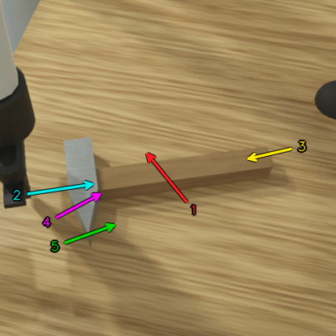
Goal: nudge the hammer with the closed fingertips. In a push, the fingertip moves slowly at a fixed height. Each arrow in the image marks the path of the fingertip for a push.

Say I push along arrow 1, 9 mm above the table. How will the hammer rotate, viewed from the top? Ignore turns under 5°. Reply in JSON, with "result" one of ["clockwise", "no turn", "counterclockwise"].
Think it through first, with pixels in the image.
The push goes from (186, 201) to (147, 154).
In the image, it goes mostly up.
The center of mass is at (92, 181).
The push's line passes right of the center of mass.
Pushing up, right of the center of mass, turns it counterclockwise.
Answer: {"result": "counterclockwise"}
